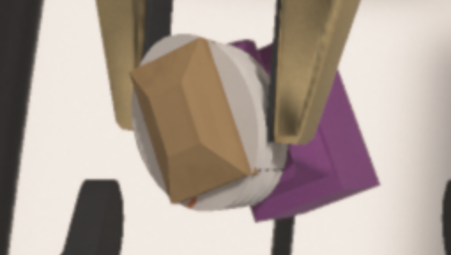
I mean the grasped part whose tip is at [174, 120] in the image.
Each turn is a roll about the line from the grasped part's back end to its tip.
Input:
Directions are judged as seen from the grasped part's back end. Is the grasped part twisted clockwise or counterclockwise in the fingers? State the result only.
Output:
Clockwise
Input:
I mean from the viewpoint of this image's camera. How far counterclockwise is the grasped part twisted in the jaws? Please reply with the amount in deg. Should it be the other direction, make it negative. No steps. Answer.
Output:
25
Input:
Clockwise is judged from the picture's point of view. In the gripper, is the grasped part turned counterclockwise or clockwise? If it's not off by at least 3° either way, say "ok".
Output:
Counterclockwise
